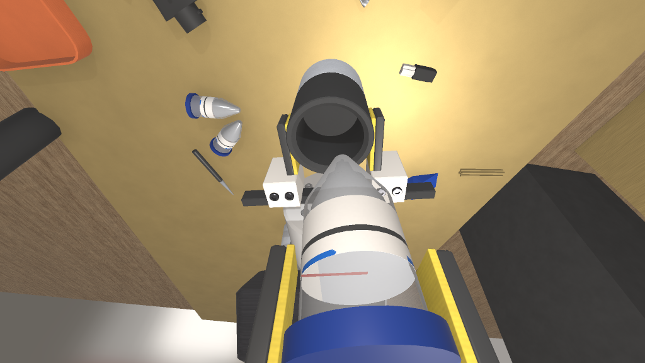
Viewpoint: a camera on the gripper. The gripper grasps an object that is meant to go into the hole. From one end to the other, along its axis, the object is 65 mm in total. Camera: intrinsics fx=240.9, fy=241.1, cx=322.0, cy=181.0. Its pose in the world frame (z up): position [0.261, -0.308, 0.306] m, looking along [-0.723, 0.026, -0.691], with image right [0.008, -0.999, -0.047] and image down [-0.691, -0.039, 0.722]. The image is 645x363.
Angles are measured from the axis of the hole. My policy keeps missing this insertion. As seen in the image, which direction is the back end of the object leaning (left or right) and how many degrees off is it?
Right, 3 degrees

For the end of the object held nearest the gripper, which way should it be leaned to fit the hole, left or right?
left

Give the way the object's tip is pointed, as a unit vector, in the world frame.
[-0.07, 0.06, -1.00]
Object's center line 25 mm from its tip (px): (348, 210)

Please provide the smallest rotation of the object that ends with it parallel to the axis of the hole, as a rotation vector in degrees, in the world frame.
[-3, 1, 0]
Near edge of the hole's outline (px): (328, 107)

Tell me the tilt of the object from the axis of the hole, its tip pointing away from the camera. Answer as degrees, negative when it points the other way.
-2
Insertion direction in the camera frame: [0.03, -0.65, 0.76]

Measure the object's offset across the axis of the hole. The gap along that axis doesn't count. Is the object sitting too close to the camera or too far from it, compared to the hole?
Too far
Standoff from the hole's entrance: 11 mm
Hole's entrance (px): (329, 140)
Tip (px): (341, 161)
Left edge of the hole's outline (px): (295, 141)
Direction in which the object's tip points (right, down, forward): [-0.02, -0.67, 0.74]

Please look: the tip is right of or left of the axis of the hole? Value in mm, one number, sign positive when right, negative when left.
5

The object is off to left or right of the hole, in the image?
Right
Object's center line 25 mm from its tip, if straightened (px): (344, 209)
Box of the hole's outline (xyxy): [295, 107, 364, 167]

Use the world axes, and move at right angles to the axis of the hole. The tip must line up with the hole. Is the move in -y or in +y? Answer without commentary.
+y
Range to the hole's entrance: 10.2 cm
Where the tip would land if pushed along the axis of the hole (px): (341, 146)
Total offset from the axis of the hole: 6 mm
